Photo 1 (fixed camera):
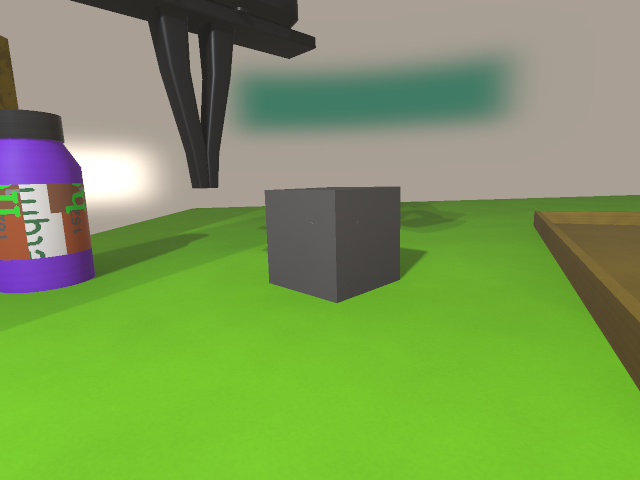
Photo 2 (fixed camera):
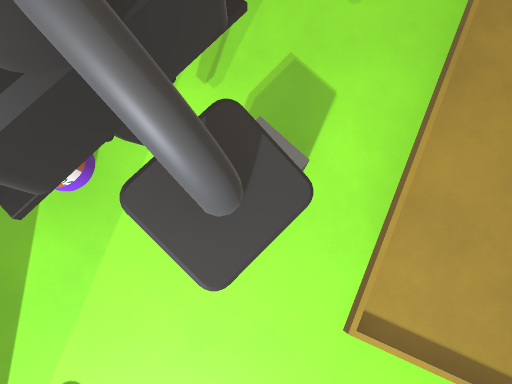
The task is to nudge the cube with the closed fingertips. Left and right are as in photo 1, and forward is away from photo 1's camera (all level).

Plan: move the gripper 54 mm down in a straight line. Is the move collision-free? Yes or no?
No
